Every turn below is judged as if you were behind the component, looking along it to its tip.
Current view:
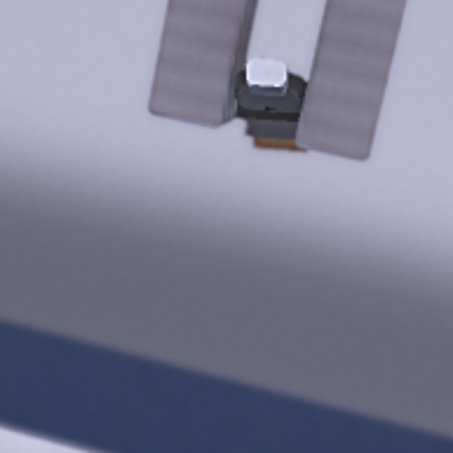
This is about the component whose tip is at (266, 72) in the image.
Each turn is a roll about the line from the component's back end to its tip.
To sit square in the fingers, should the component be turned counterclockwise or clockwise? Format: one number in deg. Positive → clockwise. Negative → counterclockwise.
-7.8

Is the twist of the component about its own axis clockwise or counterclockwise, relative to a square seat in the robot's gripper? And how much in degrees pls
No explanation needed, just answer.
clockwise, 7.8 degrees
